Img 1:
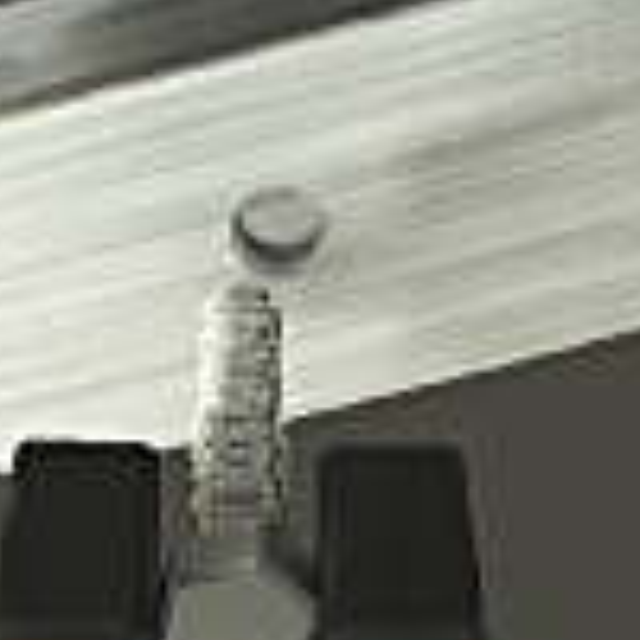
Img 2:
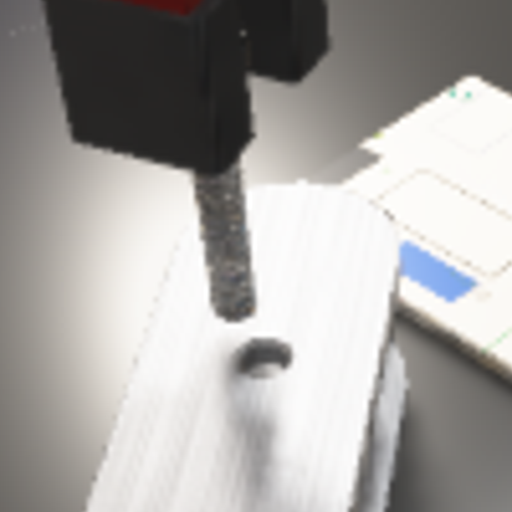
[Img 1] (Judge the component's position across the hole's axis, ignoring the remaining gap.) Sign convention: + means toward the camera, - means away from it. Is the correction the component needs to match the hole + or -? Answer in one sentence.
The correction is +.
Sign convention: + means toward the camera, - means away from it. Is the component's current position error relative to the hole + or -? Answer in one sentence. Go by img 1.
The error is -.
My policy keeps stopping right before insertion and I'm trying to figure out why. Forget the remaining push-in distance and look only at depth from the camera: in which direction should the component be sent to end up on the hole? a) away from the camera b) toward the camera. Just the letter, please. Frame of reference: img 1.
b
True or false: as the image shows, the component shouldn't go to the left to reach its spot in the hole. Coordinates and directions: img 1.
True
